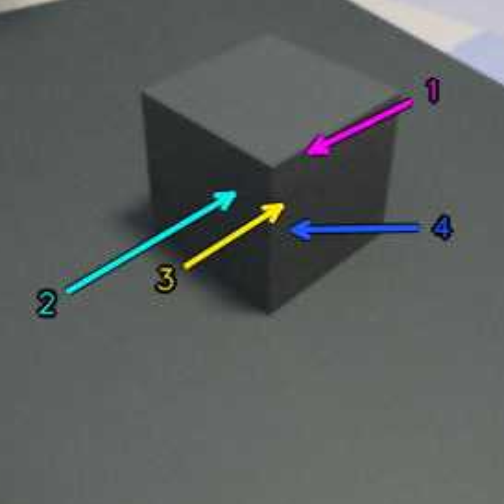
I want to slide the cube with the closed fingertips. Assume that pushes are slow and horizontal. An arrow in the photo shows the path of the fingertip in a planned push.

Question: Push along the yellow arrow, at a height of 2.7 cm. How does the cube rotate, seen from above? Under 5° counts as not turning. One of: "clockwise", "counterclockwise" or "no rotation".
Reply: counterclockwise
